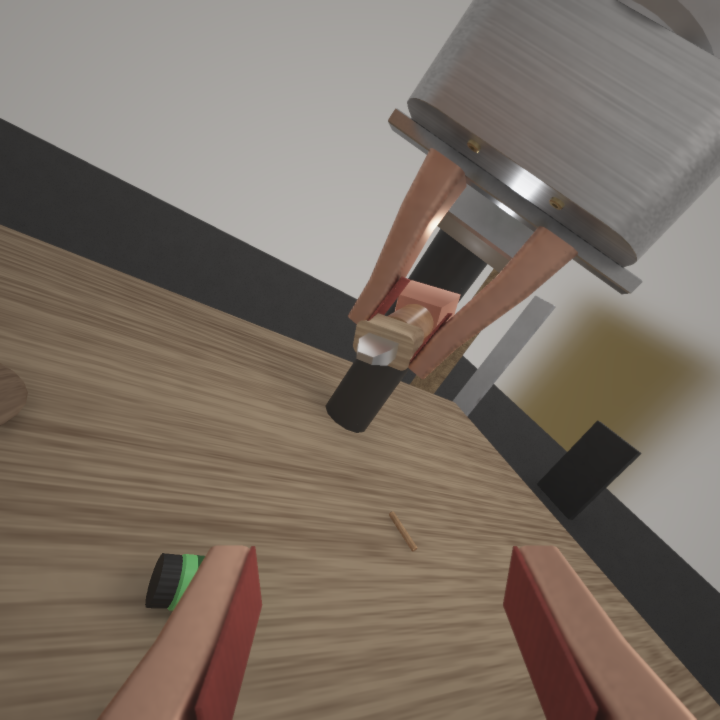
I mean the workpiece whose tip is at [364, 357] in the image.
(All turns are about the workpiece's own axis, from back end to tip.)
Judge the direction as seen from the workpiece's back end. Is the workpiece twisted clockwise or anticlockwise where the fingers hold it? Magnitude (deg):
21° clockwise
